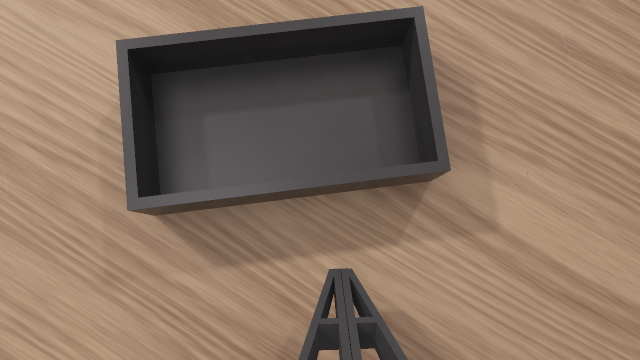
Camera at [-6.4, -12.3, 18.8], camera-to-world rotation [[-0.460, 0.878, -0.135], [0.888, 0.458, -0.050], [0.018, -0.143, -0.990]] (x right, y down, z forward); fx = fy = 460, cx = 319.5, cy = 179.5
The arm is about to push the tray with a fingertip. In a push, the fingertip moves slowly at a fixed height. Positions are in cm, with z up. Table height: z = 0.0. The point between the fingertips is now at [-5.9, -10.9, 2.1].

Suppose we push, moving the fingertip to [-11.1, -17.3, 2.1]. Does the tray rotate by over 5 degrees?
Yes.
